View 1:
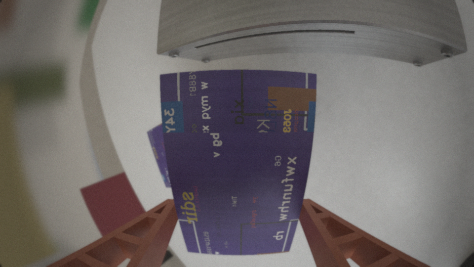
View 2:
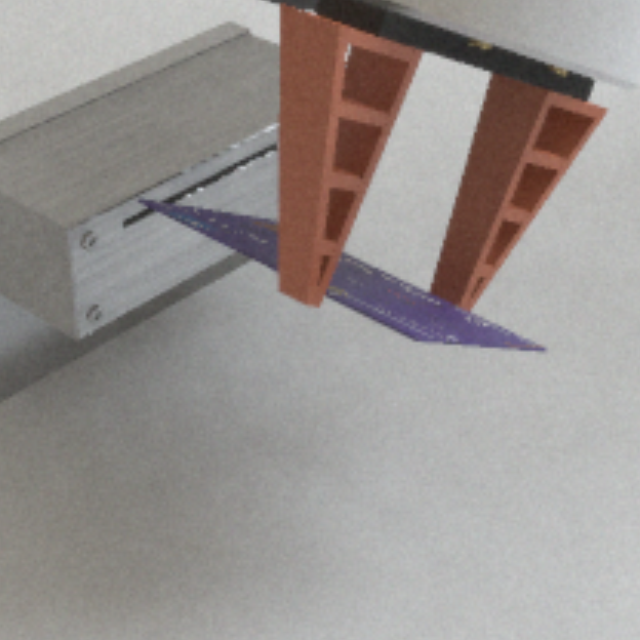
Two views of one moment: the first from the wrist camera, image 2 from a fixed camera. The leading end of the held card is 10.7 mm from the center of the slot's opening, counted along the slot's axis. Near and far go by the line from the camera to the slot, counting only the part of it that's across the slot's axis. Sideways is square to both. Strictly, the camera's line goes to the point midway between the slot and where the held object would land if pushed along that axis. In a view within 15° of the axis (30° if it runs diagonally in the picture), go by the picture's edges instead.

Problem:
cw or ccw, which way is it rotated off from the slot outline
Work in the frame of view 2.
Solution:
cw
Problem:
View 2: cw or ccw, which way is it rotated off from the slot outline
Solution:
cw
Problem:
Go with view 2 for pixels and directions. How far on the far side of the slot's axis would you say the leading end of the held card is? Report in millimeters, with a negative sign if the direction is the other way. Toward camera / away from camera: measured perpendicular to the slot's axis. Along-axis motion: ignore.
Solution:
-6.2
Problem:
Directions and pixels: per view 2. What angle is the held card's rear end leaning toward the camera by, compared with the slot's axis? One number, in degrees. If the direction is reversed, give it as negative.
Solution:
0
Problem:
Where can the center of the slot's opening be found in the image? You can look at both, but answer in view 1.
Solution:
[261, 34]
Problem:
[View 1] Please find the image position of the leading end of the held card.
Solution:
[238, 69]
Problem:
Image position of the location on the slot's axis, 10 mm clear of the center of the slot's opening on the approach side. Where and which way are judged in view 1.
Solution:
[262, 65]
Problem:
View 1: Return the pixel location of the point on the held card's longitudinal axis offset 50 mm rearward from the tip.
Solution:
[238, 203]
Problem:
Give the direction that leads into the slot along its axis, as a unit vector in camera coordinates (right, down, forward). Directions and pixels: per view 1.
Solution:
[0.00, -0.97, -0.23]
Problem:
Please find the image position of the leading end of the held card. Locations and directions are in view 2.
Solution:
[209, 211]
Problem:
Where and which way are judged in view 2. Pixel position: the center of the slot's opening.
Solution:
[203, 183]
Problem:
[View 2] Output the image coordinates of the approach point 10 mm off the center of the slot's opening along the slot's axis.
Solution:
[230, 196]
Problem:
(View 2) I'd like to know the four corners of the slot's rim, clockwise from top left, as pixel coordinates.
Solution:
[124, 220], [276, 143], [276, 149], [125, 227]
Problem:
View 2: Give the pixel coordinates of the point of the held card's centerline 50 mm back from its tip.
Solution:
[359, 284]
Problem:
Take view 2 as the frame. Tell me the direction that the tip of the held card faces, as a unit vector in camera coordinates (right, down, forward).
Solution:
[-0.69, -0.27, 0.67]
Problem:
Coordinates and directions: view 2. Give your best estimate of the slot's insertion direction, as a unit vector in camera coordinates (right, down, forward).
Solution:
[-0.69, -0.27, 0.67]
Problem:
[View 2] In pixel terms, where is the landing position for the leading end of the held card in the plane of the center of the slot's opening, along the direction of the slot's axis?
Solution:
[180, 196]
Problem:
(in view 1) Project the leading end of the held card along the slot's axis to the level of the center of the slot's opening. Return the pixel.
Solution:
[238, 38]
